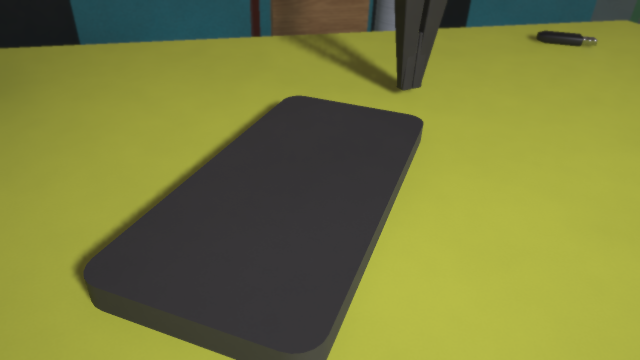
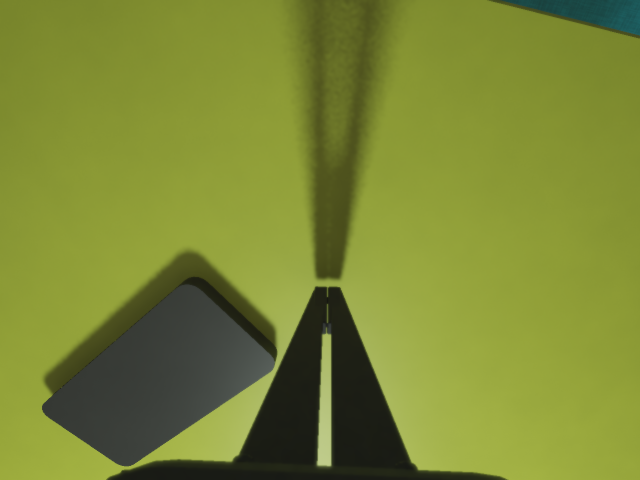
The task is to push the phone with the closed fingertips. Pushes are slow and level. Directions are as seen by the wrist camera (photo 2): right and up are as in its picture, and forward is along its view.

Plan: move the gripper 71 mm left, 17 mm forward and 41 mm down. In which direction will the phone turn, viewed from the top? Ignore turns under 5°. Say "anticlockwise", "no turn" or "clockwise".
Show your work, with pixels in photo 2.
The push goes from [327, 291] to [215, 351].
In photo 2, it goes mostly left.
The center of mass is at [156, 382].
The push's line passes through the center of mass.
Pushing left, through the center of mass, slides it with almost no turn.
Answer: no turn
